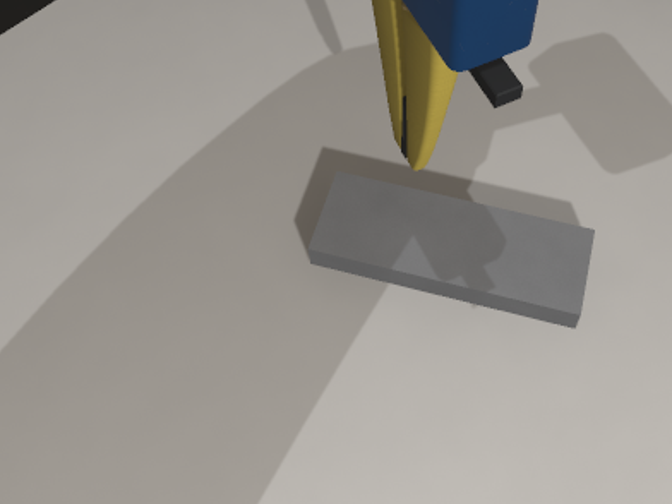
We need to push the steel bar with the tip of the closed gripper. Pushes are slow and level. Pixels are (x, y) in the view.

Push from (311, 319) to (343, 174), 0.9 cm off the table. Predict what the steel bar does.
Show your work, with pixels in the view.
In the view, it goes mostly up.
The center of mass is at (451, 246).
The push's line passes left of the center of mass.
Pushing up, left of the center of mass, turns it clockwise.
Answer: It slides, and turns clockwise by about 35° (seen from above).
